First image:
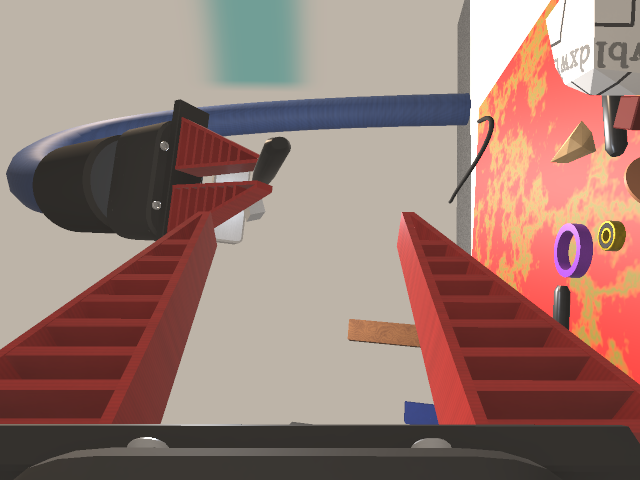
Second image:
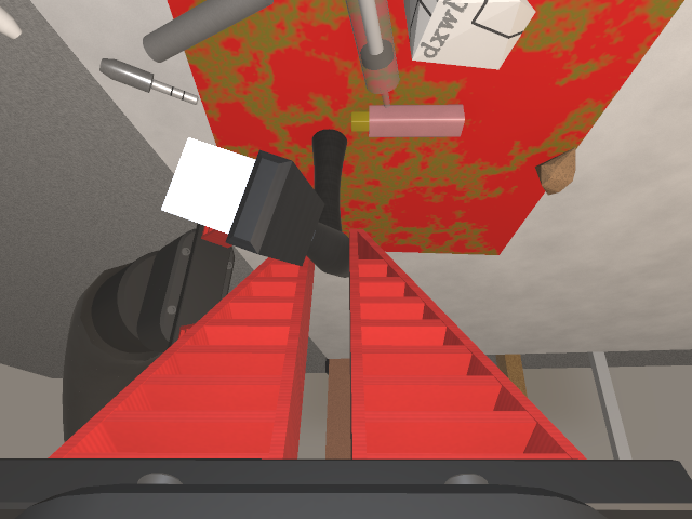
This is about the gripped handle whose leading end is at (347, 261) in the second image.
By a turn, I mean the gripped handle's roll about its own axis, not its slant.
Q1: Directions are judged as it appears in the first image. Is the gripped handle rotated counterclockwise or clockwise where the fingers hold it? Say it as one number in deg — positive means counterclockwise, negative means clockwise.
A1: +19.7
